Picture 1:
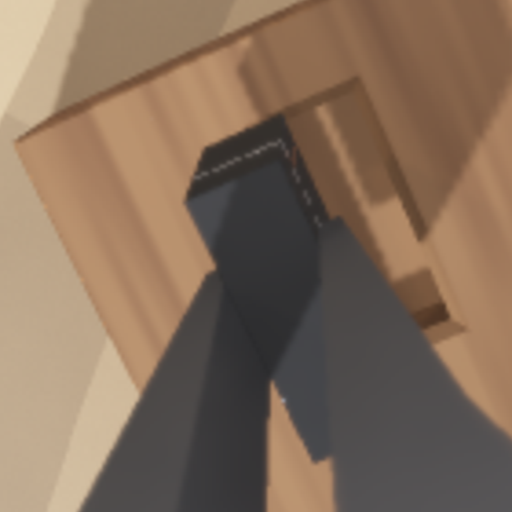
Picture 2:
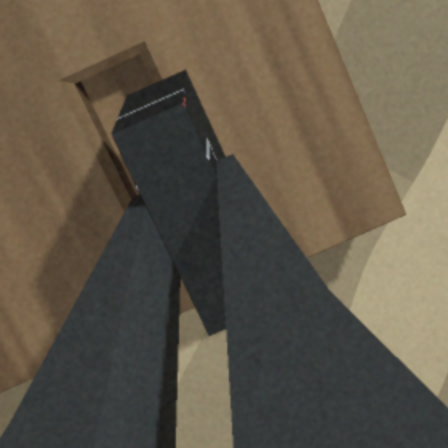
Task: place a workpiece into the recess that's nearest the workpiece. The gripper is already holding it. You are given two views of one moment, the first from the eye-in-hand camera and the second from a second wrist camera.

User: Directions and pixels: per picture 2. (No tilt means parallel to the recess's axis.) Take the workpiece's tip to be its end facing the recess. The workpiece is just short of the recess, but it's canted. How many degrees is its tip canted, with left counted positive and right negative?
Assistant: -3°
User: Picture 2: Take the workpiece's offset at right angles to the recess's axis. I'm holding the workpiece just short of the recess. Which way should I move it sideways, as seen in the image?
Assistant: Left.
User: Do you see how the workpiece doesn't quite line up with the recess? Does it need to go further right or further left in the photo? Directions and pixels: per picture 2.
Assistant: It needs to go further left.
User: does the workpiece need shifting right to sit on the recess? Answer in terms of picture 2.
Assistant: no
